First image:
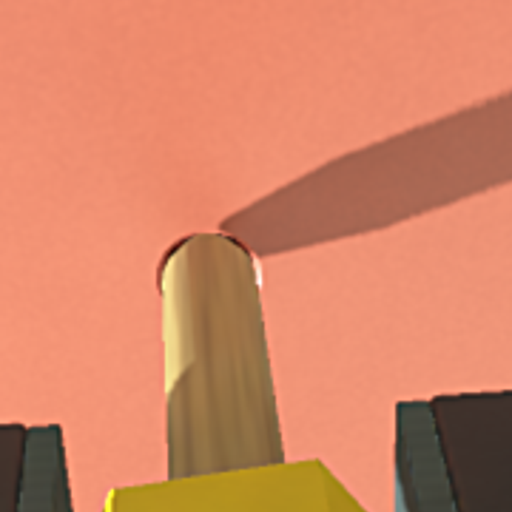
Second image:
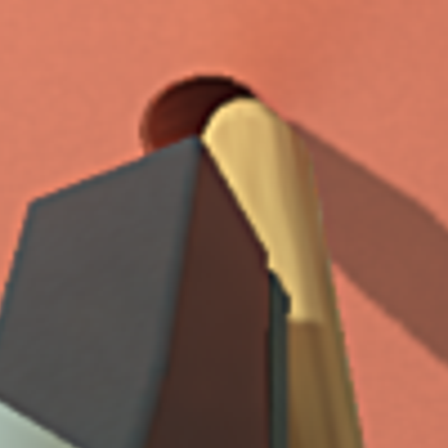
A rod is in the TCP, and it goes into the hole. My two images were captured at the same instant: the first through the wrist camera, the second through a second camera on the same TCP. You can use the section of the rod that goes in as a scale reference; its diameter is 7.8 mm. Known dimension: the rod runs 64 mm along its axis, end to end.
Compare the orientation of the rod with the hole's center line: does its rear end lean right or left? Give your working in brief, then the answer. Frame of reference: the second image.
Tip at (245, 132)
10 mm back along its center line: (258, 218)
If it were straight, that would be at (242, 222)
The difference has a component of 15.0 px right
At about 16.33 px/mm, that's 15.0 / 16.33 = 0.9 mm
Its rear end leans asin(0.9 / 10) = 5° that way, so its tip points left
So: right
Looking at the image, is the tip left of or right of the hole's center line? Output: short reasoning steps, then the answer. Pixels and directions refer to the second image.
Tip at (245, 132), hole at (209, 133)
Gap along the axis ≈ 1.7 mm
Pushed straight in, it lands at (246, 118)
Its miss has a component of 36.4 px right
Scale that way ≈ 15.25 px/mm
Offset = 36.4 / 15.25 = 2.4 mm
So: right
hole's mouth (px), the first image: (209, 276)
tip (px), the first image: (207, 259)
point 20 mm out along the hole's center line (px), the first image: (216, 408)
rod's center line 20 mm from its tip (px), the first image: (217, 369)
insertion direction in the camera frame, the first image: [-0.03, -0.57, 0.82]
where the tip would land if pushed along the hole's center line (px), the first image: (207, 249)
